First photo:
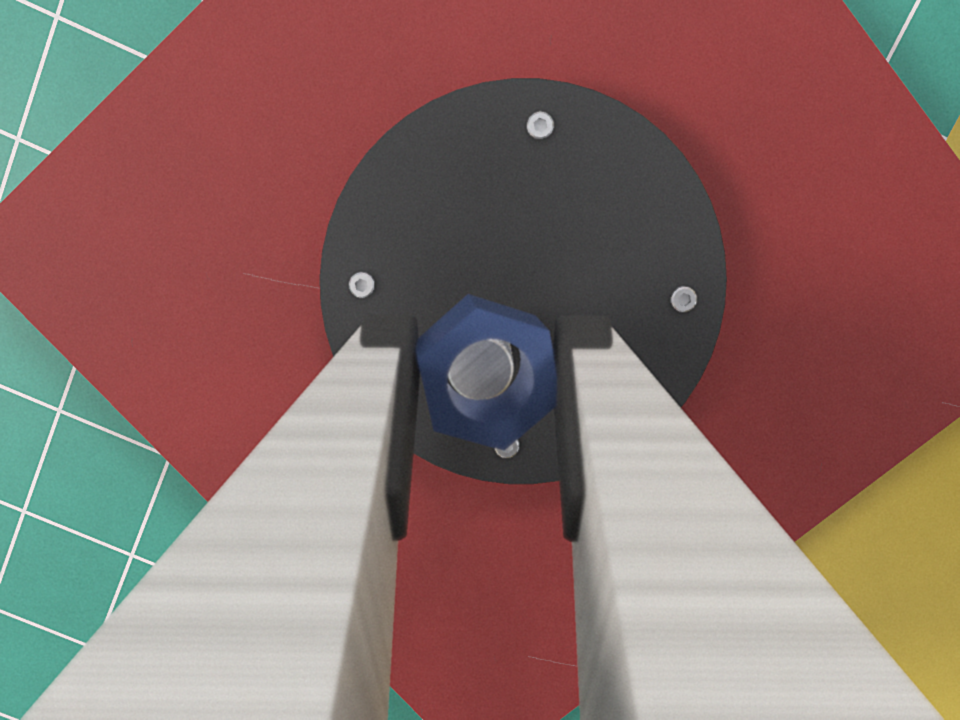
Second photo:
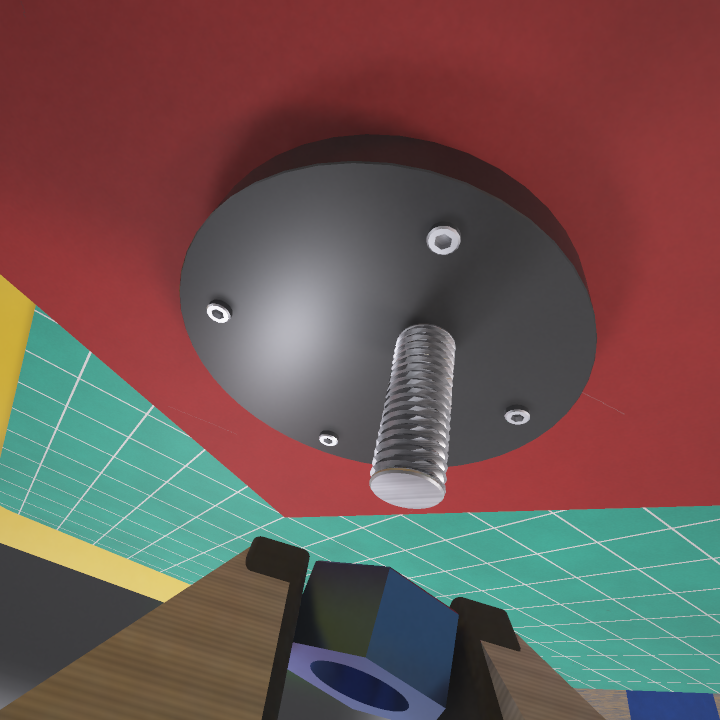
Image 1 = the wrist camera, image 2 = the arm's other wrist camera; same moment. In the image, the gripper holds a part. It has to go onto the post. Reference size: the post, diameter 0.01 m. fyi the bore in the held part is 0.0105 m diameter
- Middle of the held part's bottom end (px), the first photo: [481, 361]
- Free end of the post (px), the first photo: [480, 369]
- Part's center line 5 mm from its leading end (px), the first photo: [486, 372]
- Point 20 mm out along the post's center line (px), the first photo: [479, 403]
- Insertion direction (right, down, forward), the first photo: [0.01, -0.20, 0.98]
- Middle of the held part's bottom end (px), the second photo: [381, 601]
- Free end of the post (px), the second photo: [405, 491]
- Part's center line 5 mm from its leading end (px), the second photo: [368, 648]
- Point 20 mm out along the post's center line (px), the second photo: [380, 681]
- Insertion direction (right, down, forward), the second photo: [0.20, -0.71, 0.68]
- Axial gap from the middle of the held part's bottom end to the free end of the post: 12.1 mm
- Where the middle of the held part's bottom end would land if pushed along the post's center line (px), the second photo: [395, 502]
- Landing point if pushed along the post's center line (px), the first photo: [481, 345]

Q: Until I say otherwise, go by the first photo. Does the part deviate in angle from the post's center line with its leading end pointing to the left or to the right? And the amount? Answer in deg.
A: Left, 8.2 degrees

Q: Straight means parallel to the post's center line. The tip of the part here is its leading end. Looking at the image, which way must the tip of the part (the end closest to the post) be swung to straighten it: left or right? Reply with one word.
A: right

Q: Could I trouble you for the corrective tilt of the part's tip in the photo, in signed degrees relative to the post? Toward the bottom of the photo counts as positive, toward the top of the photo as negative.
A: +4.9°

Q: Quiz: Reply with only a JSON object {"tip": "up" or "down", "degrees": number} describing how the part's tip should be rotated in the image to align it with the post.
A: {"tip": "down", "degrees": 4.9}

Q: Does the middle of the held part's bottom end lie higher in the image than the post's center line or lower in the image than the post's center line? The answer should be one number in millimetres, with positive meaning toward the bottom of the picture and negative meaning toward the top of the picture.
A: -3.6

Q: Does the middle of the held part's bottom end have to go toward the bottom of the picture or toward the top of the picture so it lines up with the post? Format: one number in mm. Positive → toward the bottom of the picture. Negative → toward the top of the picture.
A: 3.6

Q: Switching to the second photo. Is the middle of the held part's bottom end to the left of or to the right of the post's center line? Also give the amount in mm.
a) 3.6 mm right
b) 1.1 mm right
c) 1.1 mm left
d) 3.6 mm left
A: c

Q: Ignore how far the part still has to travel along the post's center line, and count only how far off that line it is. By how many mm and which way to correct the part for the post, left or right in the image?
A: 1.1 mm right
